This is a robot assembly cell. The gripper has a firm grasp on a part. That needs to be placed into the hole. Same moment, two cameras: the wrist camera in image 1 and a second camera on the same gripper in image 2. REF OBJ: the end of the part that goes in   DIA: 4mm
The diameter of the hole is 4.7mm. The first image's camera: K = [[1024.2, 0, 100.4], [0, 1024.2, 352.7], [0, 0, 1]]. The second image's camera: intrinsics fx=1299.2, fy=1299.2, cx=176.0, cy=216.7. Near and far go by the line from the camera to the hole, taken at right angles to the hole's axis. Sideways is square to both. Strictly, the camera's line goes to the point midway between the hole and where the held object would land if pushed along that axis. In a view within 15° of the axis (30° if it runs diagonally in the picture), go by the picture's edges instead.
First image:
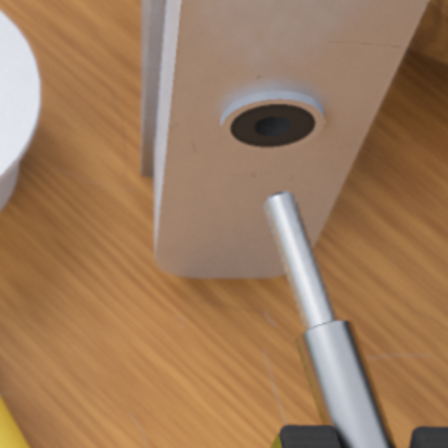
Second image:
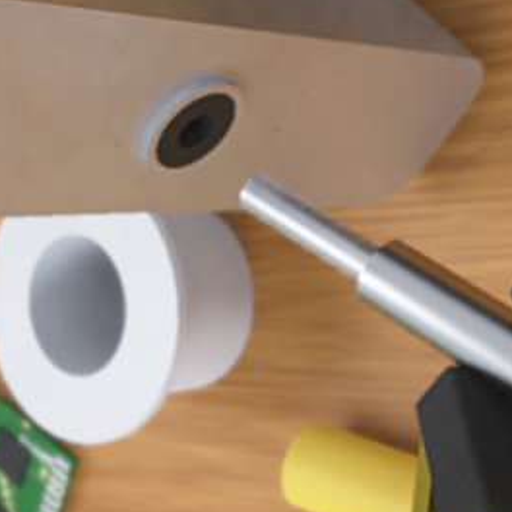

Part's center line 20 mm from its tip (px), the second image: (398, 282)
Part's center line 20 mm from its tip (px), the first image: (329, 348)
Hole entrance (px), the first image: (272, 126)
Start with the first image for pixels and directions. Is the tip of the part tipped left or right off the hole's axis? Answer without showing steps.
Left
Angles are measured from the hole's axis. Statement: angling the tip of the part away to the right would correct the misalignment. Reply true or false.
true
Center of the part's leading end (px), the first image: (277, 197)
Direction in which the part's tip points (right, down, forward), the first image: [-0.24, -0.92, 0.30]
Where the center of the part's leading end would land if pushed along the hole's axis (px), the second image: (196, 129)
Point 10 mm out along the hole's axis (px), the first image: (275, 199)
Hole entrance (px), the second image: (196, 131)
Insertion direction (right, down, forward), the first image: [0.01, -0.95, 0.30]
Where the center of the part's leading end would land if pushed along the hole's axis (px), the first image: (275, 125)
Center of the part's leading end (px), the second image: (250, 189)
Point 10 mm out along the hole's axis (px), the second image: (251, 192)
